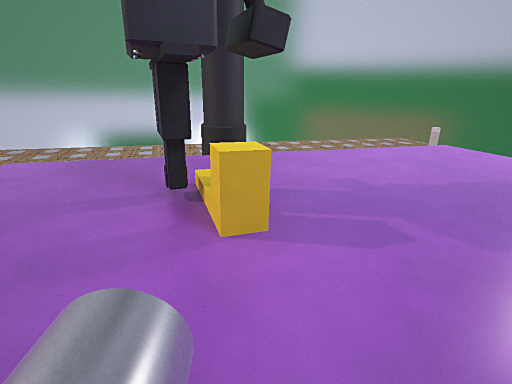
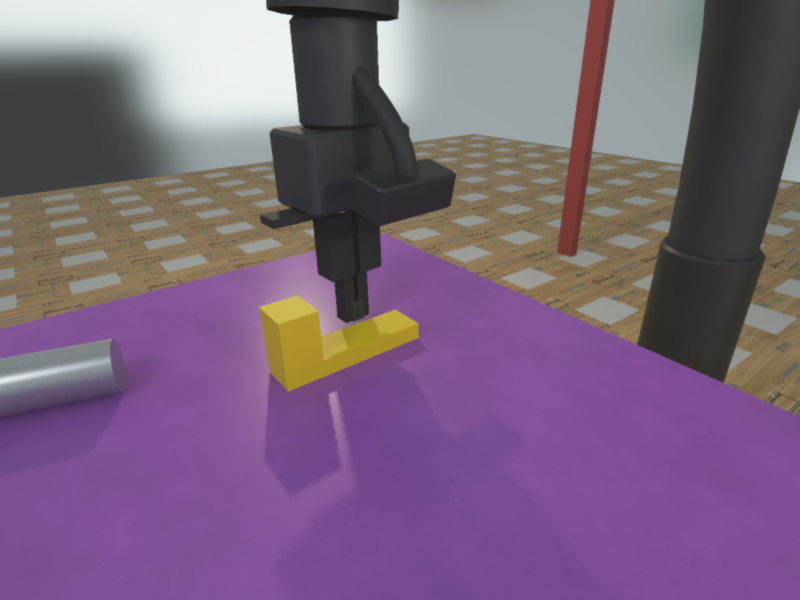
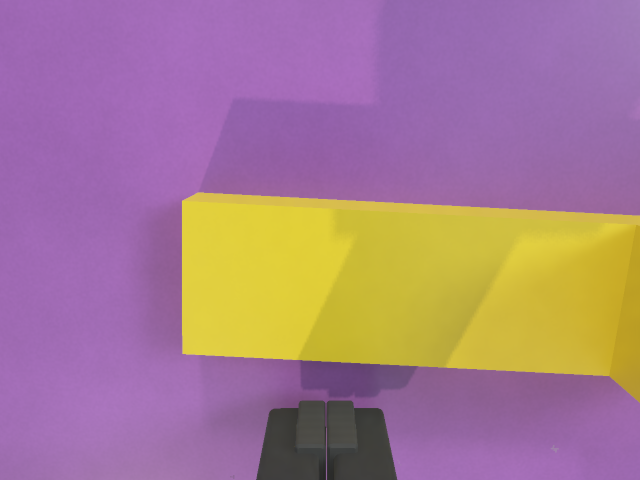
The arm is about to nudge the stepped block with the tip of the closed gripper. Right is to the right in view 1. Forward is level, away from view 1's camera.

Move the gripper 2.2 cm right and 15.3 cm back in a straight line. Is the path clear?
No.
